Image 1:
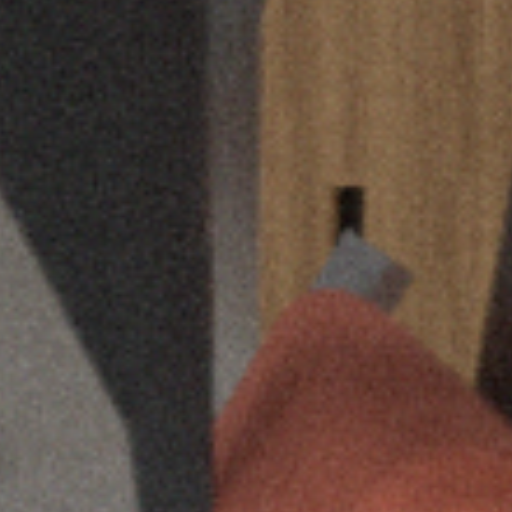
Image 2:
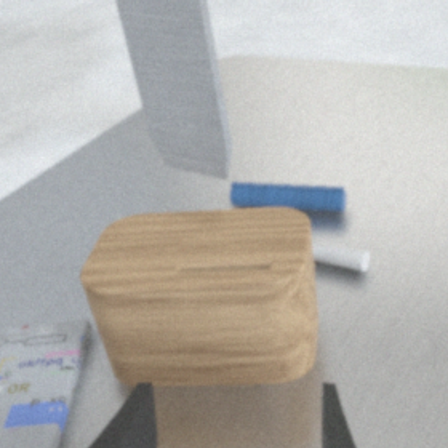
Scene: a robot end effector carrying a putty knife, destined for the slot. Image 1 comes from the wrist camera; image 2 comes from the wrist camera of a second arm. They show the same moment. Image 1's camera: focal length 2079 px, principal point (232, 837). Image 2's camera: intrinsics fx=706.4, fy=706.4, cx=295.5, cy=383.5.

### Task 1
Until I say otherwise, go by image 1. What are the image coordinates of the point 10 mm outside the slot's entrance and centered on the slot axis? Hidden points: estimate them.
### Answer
(355, 313)
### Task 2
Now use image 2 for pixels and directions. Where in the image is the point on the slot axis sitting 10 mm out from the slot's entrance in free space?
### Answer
(216, 235)
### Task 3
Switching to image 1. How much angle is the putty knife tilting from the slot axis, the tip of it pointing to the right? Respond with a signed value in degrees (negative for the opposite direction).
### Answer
-1
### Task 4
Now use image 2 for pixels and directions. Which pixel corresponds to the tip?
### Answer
(196, 172)
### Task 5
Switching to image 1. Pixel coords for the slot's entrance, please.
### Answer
(349, 304)
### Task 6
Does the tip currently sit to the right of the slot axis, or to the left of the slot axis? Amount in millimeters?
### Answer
8 mm left
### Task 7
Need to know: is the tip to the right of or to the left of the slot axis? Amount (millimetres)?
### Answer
8 mm left
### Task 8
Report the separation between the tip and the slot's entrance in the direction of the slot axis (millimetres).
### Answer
33
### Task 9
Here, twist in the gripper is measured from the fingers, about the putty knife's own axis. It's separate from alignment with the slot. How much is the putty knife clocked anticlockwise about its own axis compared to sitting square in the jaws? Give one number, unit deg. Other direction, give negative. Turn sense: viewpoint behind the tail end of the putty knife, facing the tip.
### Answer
-31
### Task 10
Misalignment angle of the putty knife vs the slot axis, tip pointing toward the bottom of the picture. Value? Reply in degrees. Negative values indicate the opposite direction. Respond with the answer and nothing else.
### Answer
1
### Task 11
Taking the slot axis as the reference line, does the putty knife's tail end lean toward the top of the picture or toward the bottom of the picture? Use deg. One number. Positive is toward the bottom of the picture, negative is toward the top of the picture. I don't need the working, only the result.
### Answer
-1
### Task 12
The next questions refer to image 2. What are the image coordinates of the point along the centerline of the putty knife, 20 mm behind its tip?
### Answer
(178, 88)
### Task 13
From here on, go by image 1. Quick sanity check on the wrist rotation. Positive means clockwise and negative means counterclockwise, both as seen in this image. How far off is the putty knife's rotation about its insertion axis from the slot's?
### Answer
31°
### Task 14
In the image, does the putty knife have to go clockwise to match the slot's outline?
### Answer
No.
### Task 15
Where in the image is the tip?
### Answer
(285, 339)
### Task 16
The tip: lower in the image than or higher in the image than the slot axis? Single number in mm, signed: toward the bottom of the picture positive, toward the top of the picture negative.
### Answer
0
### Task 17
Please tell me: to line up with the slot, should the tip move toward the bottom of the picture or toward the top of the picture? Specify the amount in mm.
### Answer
0 mm
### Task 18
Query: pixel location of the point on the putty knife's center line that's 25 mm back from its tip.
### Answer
(297, 366)
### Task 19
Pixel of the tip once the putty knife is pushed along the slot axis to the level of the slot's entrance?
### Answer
(276, 305)
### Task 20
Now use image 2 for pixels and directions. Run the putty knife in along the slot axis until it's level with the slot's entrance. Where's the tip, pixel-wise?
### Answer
(218, 283)
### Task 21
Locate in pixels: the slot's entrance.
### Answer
(222, 266)
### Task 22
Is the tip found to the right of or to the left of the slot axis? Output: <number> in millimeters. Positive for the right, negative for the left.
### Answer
-2
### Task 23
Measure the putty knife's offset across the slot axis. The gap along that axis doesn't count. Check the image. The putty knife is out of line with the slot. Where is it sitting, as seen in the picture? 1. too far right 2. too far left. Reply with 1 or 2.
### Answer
2
